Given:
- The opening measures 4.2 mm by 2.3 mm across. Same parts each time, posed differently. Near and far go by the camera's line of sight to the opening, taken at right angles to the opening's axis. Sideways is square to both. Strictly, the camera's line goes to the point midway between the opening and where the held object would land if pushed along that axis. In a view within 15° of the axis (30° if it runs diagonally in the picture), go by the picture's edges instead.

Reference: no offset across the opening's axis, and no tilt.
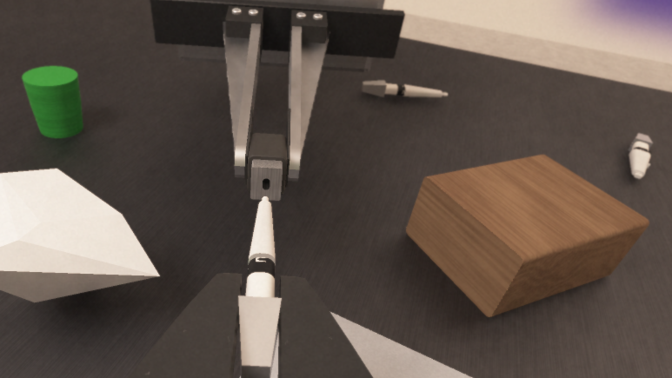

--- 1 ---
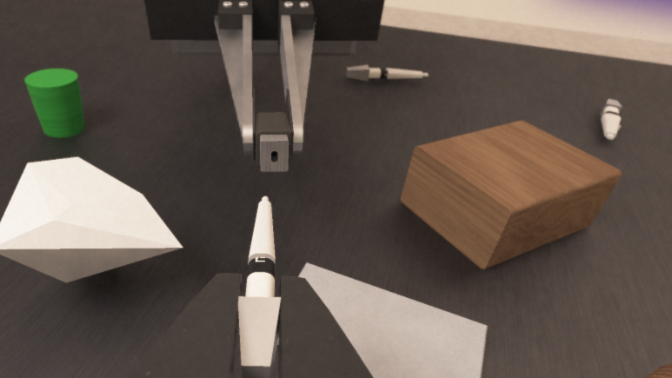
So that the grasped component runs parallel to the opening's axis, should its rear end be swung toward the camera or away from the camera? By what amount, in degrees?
0°

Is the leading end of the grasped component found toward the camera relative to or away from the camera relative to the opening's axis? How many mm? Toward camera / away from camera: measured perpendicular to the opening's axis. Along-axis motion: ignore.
1.1 mm away

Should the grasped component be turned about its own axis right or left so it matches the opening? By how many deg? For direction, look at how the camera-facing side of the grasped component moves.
0°

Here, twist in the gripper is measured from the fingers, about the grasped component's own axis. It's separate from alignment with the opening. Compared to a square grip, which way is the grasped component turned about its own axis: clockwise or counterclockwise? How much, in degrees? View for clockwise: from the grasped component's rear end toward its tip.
2° counterclockwise
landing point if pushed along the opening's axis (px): (262, 160)
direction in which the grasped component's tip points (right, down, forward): [0.01, -0.56, 0.83]
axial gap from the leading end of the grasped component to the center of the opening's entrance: 27.9 mm

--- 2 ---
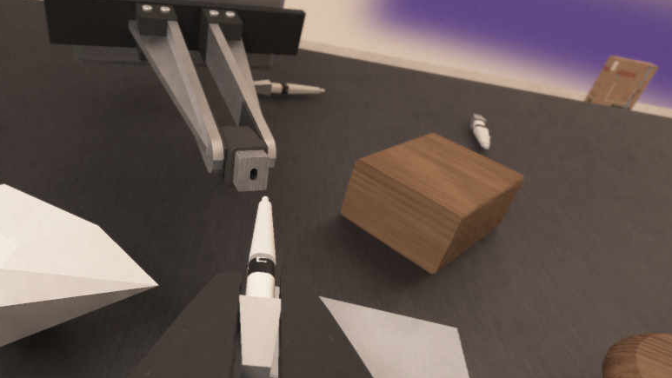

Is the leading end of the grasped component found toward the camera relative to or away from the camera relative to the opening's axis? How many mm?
2.6 mm away

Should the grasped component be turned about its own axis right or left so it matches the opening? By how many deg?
0°

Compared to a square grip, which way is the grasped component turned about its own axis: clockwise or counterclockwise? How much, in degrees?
3° clockwise
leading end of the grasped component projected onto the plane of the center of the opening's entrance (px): (252, 183)
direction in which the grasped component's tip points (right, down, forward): [0.01, -0.56, 0.83]
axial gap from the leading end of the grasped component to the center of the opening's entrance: 12.1 mm

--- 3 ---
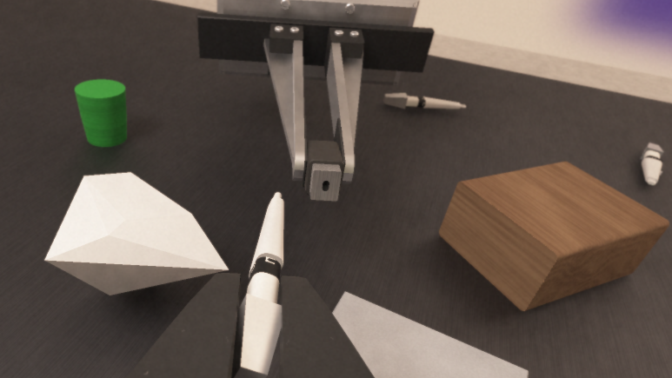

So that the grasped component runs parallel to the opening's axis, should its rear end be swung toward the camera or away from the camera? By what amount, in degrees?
3° toward

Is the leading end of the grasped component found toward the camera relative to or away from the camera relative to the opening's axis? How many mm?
10.4 mm toward

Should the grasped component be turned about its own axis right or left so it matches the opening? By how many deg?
19° left

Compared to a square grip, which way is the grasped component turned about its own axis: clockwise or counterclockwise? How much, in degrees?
18° clockwise
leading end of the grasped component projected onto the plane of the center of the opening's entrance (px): (277, 163)
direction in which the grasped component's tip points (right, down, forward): [0.09, -0.59, 0.80]
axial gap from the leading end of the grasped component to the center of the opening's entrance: 23.9 mm

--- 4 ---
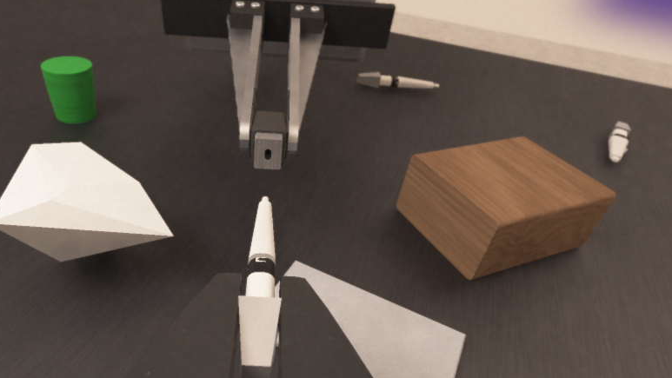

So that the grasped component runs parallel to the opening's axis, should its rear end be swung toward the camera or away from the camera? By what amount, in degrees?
0°

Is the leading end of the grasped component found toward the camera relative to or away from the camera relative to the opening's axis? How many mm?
0.0 mm

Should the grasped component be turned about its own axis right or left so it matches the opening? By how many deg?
0°

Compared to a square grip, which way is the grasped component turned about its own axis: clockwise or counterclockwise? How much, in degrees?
0°
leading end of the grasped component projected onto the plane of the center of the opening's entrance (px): (267, 154)
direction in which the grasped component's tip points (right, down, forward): [0.01, -0.55, 0.83]
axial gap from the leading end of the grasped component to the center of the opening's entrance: 33.1 mm

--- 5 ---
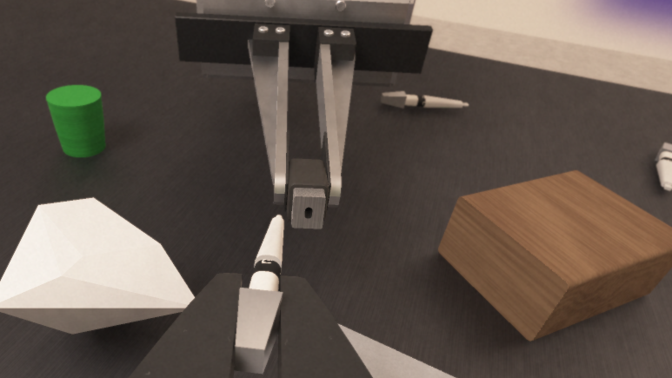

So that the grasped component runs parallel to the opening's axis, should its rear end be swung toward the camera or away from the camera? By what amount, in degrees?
9° away

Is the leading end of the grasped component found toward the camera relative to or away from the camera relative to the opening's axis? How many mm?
0.6 mm toward

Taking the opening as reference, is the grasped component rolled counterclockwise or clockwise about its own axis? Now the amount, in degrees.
1° clockwise

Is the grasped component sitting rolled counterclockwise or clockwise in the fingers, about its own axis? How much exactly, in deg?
0°
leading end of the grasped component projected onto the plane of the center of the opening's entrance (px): (278, 212)
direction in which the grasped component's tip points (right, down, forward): [0.10, -0.41, 0.91]
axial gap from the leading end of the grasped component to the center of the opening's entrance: 4.3 mm

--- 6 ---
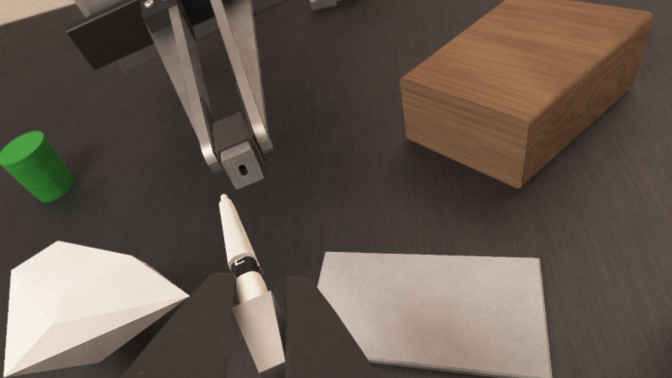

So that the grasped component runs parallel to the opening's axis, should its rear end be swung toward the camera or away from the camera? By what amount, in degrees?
3° away

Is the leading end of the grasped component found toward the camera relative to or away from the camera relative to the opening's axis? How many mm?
1.5 mm away

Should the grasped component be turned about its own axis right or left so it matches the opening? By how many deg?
1° left

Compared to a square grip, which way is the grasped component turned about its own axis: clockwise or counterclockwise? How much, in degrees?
23° counterclockwise
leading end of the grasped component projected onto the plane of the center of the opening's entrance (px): (221, 178)
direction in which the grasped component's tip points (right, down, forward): [-0.24, -0.57, 0.79]
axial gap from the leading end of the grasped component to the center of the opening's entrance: 11.3 mm

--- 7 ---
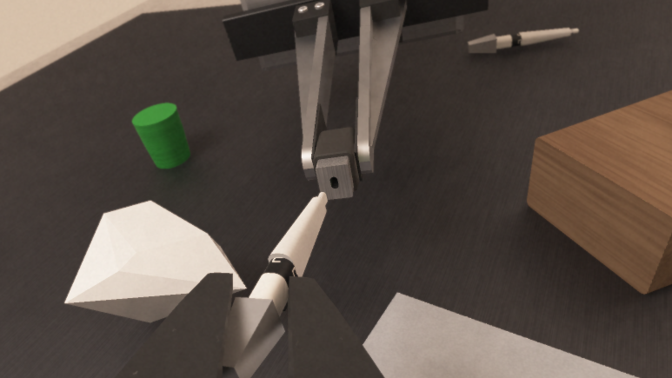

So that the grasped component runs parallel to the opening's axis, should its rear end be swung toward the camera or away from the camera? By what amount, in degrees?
4° toward

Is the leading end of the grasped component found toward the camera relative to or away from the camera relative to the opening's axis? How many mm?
0.4 mm toward

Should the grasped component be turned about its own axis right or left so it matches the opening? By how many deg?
3° right

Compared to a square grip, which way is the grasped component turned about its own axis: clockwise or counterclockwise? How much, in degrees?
22° counterclockwise
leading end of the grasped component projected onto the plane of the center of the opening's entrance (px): (326, 180)
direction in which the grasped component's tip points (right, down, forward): [0.37, -0.59, 0.72]
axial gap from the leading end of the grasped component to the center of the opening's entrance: 9.7 mm
